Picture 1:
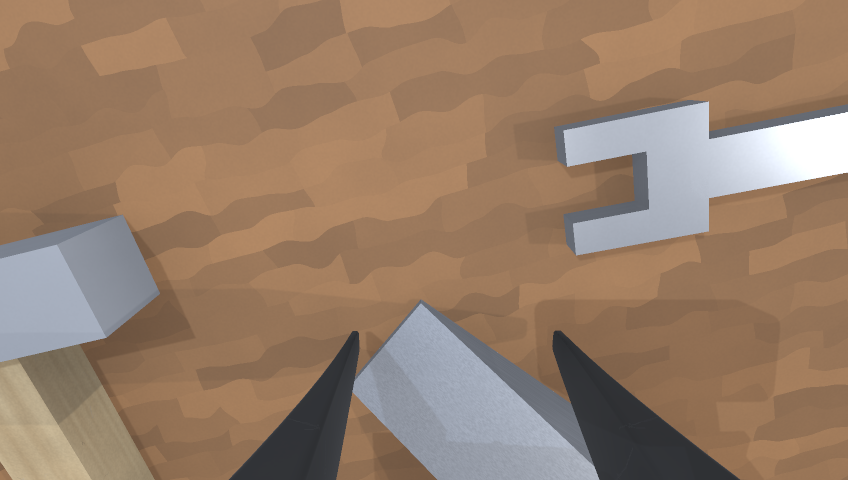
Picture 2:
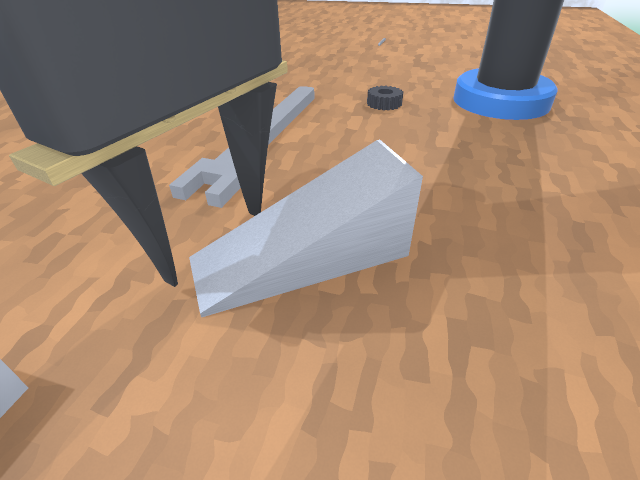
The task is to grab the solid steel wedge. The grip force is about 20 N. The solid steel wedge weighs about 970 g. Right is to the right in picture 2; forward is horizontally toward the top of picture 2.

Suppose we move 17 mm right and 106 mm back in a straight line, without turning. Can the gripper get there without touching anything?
No.
